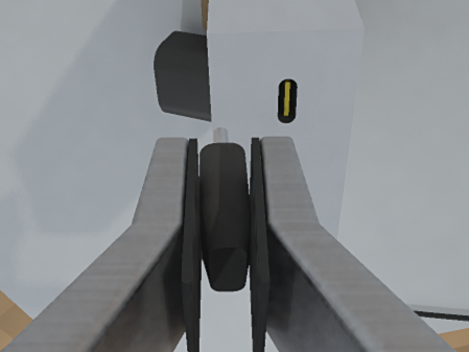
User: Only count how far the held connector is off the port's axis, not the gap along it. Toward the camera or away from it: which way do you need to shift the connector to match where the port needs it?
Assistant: Toward
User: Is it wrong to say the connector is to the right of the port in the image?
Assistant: Yes
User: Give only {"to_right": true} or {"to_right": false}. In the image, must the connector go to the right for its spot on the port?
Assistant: {"to_right": true}
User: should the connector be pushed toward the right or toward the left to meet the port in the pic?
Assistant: toward the right
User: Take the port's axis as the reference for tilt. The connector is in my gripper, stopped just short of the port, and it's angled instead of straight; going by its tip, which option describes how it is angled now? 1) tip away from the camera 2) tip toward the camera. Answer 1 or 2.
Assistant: 2
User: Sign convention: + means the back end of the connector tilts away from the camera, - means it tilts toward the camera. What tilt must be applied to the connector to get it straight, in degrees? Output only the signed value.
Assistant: -3
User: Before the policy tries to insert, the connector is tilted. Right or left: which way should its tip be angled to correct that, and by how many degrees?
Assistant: Right, 2 degrees
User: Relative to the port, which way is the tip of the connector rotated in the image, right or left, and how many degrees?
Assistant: Left, 2 degrees
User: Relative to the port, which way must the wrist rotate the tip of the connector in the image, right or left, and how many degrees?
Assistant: Right, 2 degrees
